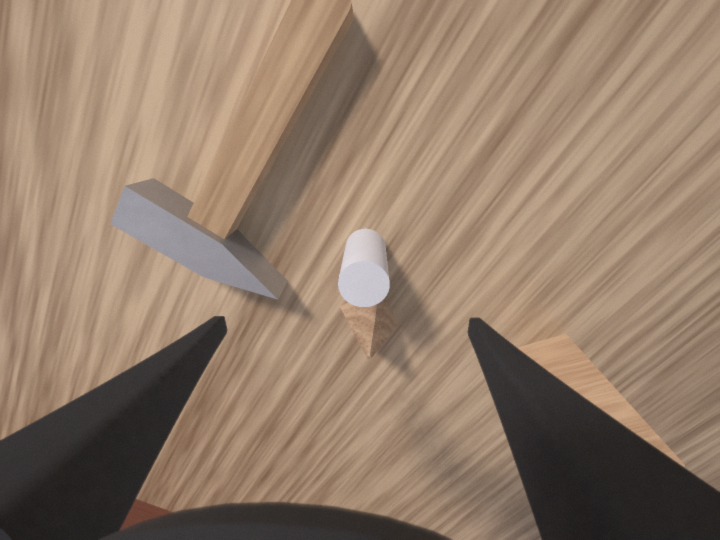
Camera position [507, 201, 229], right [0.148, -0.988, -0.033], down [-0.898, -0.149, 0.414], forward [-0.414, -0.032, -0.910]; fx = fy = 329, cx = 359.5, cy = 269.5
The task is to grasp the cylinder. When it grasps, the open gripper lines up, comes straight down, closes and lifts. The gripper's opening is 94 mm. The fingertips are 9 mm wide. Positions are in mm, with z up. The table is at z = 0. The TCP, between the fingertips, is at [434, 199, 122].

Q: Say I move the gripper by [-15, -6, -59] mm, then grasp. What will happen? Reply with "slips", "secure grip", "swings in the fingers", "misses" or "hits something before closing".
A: misses
